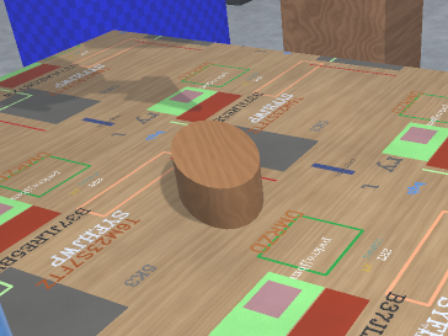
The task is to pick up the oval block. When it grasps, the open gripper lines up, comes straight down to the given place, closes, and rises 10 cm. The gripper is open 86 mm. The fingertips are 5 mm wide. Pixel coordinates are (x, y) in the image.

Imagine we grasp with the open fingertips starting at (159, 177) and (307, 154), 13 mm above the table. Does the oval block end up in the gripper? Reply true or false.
true
